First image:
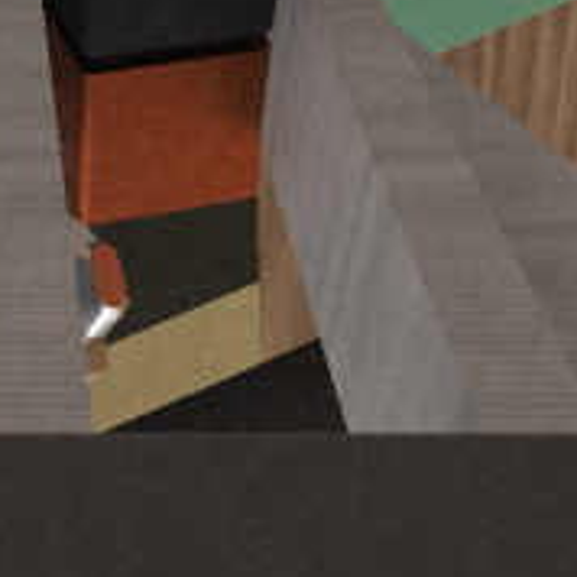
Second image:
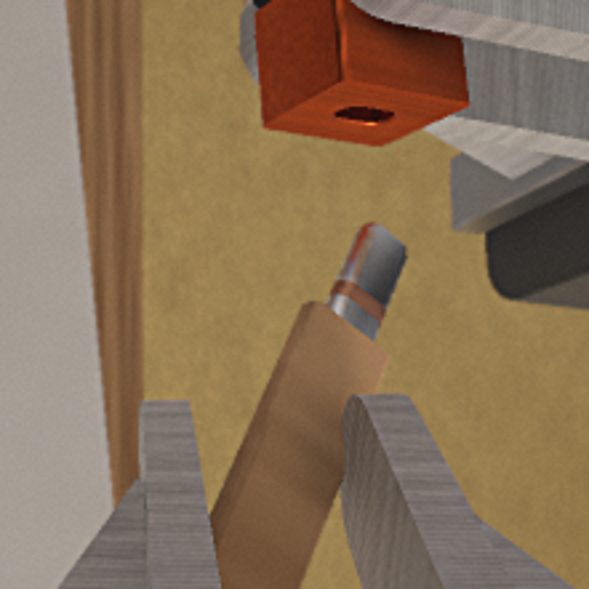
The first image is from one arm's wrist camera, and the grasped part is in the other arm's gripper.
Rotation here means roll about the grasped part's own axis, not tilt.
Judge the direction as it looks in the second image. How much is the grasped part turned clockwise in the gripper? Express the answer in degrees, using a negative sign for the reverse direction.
31
